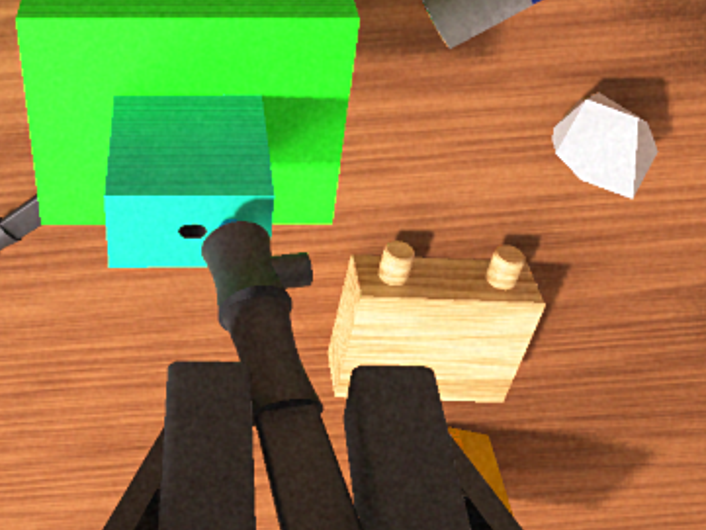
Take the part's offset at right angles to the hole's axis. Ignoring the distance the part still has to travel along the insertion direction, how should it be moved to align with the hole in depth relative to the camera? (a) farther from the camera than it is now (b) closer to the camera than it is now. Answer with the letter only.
a

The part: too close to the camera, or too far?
Too close

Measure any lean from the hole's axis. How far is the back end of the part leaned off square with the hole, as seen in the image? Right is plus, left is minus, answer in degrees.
9°

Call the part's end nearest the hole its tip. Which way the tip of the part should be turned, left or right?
It should be turned to the right.

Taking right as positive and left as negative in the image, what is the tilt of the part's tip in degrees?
-9°

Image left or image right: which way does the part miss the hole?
Image right

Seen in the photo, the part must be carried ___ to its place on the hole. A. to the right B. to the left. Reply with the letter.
B

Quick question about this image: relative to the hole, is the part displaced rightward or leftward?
It's displaced rightward.
